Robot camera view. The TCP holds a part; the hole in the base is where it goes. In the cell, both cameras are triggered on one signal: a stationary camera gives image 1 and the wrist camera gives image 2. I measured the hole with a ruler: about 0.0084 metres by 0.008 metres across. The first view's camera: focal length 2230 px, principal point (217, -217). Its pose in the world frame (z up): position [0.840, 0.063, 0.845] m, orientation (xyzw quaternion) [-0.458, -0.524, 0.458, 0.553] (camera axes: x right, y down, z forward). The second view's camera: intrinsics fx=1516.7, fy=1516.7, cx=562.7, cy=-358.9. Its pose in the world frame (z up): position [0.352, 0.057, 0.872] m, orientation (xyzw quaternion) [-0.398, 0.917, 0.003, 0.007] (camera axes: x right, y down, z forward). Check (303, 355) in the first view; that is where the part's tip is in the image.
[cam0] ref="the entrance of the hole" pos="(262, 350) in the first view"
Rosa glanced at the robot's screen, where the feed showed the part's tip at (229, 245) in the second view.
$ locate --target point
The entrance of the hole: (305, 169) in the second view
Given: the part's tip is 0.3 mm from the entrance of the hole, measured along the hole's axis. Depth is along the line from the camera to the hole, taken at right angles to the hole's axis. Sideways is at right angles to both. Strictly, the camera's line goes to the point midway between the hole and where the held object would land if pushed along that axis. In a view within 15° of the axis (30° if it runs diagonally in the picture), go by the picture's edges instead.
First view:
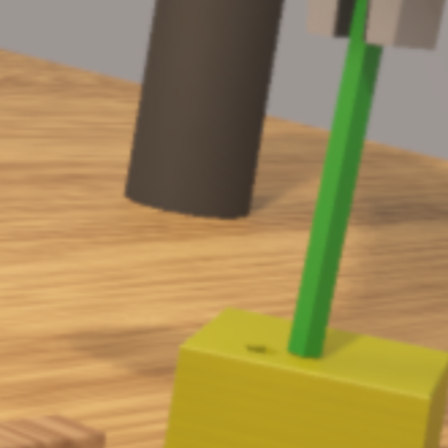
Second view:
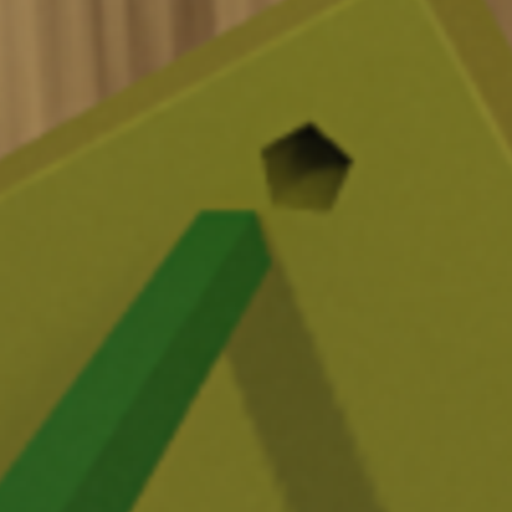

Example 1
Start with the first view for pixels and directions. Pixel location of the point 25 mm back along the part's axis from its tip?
(325, 246)
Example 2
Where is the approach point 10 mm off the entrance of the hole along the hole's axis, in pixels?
(269, 306)
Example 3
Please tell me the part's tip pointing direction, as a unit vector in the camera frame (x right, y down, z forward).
[-0.20, 0.98, -0.02]
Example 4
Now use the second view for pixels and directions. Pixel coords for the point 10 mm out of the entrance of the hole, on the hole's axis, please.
(282, 212)
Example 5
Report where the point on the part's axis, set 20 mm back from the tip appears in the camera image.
(158, 355)
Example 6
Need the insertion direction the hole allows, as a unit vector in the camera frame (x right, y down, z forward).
[0.02, 0.00, 1.00]
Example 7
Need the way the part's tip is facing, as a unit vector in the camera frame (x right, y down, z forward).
[0.05, -0.02, 1.00]
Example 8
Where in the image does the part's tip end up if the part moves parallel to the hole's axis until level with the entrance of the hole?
(230, 244)
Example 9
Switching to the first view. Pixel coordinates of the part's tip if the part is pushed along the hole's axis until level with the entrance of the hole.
(303, 356)
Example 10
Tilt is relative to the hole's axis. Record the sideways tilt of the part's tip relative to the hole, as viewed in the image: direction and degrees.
Left, 2°
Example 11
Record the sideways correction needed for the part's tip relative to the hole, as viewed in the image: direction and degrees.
Right, 2°
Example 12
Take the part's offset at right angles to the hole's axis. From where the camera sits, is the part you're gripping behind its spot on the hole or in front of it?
Behind
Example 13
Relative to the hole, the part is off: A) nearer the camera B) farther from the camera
B
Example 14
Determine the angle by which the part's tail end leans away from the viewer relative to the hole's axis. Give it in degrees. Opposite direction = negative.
0
